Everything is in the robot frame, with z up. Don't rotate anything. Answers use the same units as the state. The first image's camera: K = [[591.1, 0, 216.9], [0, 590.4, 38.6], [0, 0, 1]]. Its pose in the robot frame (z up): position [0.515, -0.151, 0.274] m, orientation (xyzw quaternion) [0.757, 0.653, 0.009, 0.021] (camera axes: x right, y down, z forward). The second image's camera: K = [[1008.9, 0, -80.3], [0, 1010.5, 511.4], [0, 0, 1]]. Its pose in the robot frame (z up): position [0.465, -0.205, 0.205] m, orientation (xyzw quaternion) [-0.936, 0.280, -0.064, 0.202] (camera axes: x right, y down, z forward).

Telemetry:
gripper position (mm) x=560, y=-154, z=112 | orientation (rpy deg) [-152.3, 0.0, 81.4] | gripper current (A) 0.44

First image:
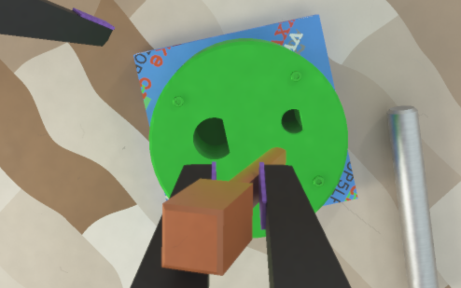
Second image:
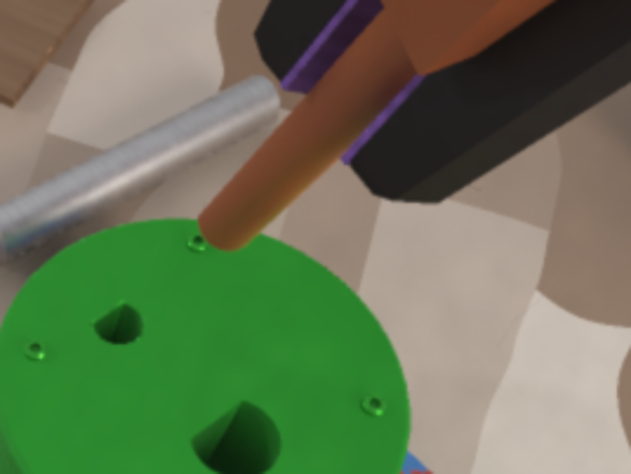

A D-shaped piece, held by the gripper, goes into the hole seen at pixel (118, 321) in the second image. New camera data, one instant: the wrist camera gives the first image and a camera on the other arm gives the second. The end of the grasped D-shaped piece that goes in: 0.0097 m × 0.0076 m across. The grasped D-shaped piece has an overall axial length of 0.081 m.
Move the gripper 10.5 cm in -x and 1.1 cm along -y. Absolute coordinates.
x=455, y=-165, z=112
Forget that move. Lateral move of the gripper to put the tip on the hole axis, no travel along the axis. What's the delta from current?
x=-6, y=10, z=0
